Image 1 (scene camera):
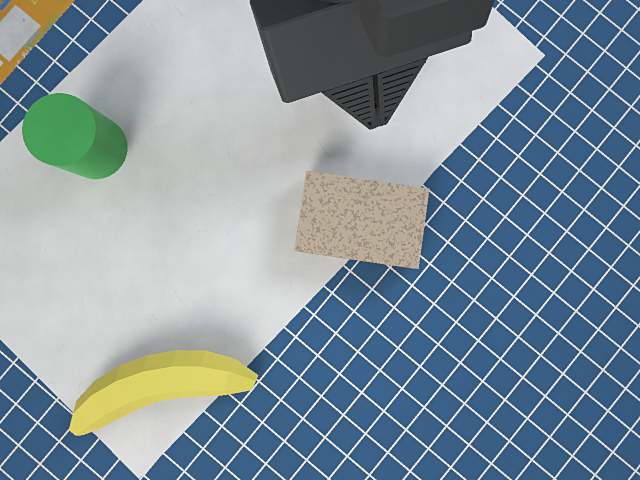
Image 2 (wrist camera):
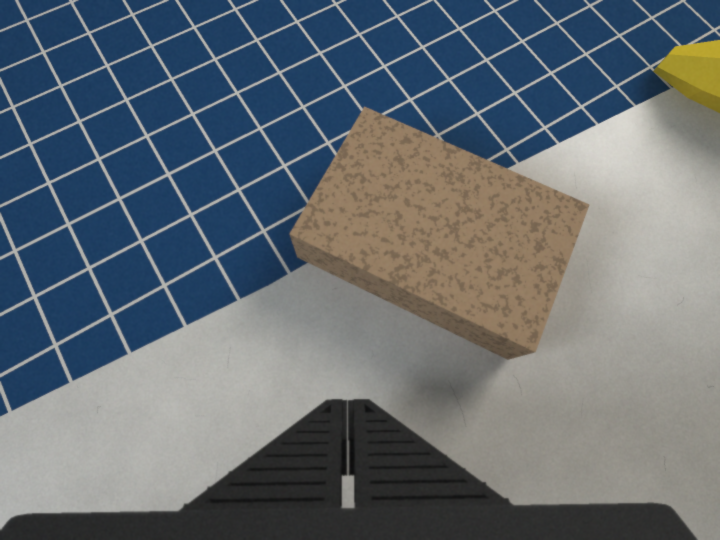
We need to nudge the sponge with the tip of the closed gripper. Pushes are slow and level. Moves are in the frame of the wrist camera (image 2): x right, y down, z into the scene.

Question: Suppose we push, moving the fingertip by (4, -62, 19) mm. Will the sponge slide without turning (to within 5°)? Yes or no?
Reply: No
